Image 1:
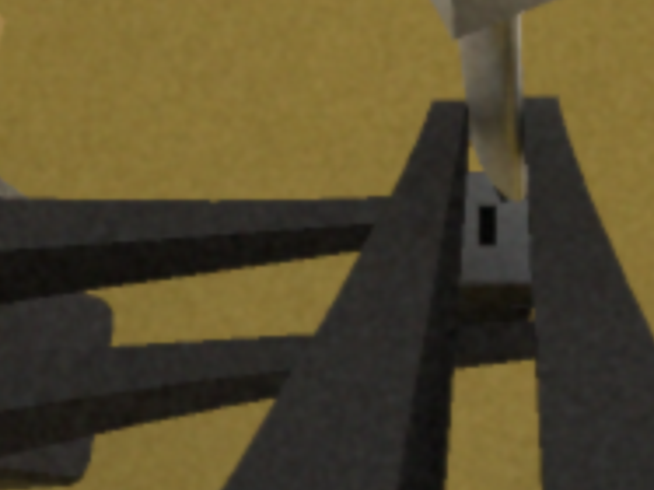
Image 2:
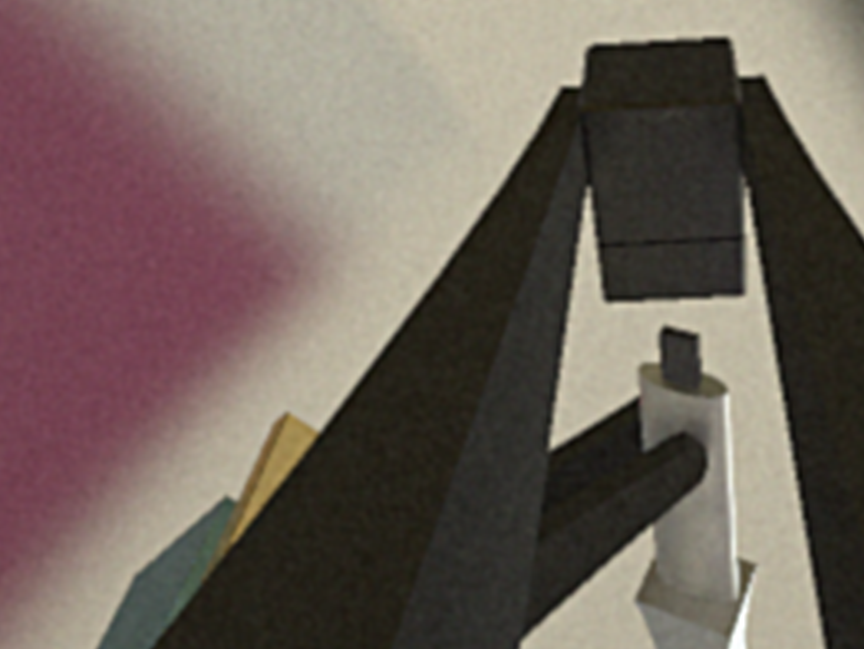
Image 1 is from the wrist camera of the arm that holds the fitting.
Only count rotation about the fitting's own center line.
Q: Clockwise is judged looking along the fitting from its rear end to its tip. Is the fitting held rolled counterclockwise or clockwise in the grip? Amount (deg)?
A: Counterclockwise, 23°
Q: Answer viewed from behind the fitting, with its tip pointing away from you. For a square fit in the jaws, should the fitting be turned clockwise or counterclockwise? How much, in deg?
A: Clockwise, 23°
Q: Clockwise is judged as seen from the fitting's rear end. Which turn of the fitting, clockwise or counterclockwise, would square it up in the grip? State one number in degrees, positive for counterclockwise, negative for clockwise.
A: -23
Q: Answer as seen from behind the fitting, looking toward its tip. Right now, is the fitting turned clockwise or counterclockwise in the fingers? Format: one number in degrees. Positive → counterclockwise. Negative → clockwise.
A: 23
